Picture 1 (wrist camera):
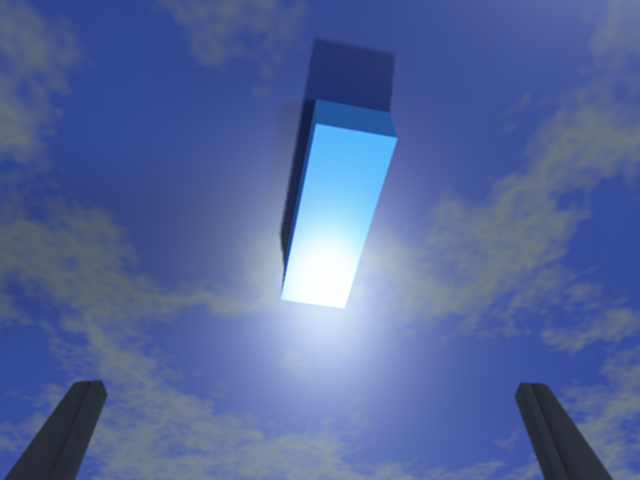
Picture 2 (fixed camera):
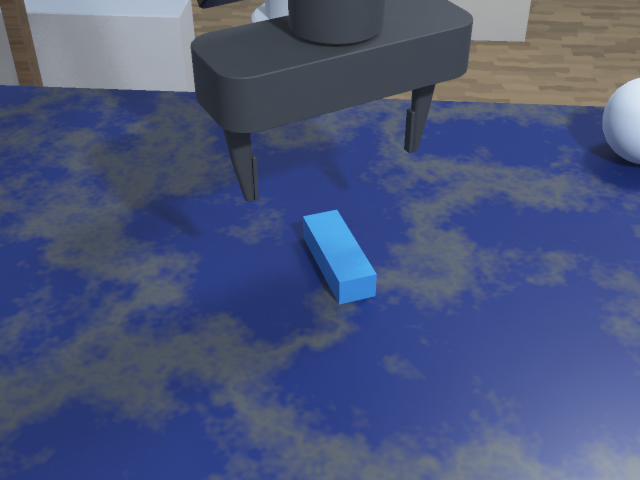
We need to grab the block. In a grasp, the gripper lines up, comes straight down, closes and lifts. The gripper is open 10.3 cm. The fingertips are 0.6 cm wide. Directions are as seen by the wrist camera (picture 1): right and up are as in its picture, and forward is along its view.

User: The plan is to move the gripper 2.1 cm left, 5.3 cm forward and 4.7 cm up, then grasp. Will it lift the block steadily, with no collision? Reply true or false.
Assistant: true
